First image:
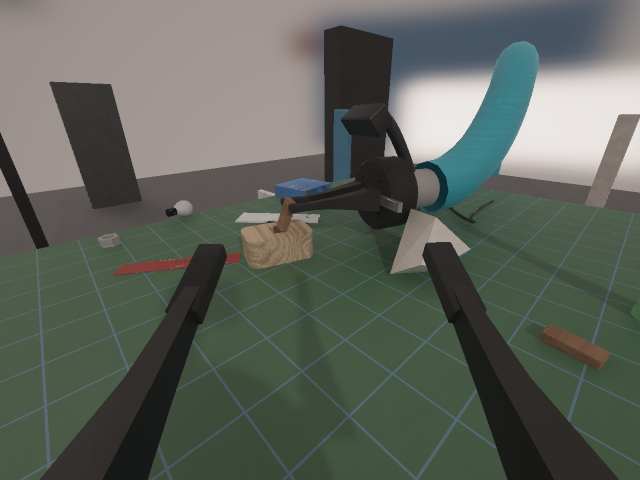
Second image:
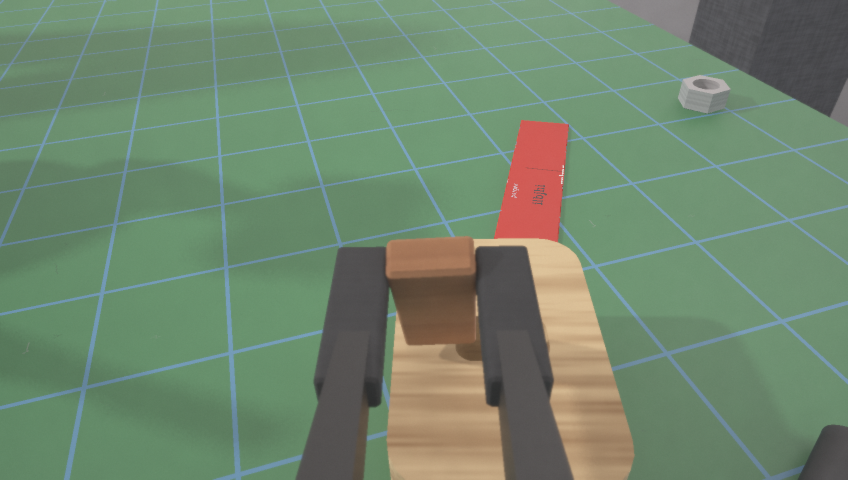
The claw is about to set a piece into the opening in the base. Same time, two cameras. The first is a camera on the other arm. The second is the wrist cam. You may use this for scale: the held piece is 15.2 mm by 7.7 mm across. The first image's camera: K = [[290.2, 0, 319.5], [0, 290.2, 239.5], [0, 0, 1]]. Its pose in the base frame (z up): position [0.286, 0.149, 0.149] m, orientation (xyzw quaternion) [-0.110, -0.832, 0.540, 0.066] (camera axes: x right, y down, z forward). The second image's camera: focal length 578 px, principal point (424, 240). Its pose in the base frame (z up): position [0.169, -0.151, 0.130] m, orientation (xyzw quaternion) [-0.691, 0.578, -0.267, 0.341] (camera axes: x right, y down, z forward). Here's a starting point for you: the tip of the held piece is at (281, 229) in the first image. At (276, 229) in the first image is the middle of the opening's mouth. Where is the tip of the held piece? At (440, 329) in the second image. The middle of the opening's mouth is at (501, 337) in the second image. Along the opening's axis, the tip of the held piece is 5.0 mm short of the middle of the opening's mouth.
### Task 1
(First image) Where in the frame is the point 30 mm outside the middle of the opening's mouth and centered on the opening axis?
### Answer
(274, 203)
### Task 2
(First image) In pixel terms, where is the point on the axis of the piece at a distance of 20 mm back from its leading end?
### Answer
(287, 211)
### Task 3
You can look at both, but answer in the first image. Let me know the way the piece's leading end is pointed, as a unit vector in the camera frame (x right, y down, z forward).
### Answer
[-0.32, 0.90, 0.29]
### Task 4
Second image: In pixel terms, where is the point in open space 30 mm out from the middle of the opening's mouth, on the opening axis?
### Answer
(510, 233)
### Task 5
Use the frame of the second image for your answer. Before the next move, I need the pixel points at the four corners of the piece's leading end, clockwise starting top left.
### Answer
(409, 318), (470, 315), (471, 340), (409, 343)
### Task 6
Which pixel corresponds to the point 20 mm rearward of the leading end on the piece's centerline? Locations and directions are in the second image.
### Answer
(434, 288)
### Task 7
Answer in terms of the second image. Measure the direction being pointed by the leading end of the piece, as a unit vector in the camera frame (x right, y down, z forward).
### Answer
[0.08, 0.52, 0.85]
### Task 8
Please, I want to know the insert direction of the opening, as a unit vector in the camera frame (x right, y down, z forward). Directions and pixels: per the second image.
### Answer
[0.03, 0.78, 0.63]
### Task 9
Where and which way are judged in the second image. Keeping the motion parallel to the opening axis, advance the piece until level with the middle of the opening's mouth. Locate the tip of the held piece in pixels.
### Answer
(440, 344)
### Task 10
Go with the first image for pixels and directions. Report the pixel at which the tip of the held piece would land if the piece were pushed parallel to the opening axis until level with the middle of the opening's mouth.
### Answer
(281, 233)
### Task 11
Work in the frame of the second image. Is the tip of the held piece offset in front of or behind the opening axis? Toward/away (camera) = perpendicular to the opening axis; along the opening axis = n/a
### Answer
In front
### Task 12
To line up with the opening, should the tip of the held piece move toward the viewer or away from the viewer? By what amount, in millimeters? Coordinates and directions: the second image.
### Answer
Away, 3.0 mm
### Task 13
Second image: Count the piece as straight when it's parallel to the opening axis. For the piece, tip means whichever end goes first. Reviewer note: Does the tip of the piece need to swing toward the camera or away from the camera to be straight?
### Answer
The tip needs to swing 20.1° toward the camera.
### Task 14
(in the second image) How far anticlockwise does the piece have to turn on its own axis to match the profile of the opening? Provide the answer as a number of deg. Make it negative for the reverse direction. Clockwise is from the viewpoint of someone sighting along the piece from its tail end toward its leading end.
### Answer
-0.7
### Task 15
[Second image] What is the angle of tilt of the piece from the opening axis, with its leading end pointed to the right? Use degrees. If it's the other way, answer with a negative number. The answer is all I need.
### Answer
1.2
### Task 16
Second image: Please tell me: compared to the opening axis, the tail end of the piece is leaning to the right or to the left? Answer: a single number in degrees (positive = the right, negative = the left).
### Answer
-1.2
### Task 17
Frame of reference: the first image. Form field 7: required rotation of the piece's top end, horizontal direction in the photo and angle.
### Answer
Left, 20.0°
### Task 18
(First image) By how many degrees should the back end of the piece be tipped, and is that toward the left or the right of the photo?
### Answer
20.0°, toward the left.
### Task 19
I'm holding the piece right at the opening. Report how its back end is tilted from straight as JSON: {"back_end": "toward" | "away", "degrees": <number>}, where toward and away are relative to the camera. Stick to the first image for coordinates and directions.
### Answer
{"back_end": "away", "degrees": 2.9}
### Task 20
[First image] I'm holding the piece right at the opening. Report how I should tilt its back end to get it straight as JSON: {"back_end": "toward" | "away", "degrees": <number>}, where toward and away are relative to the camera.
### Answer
{"back_end": "toward", "degrees": 2.9}
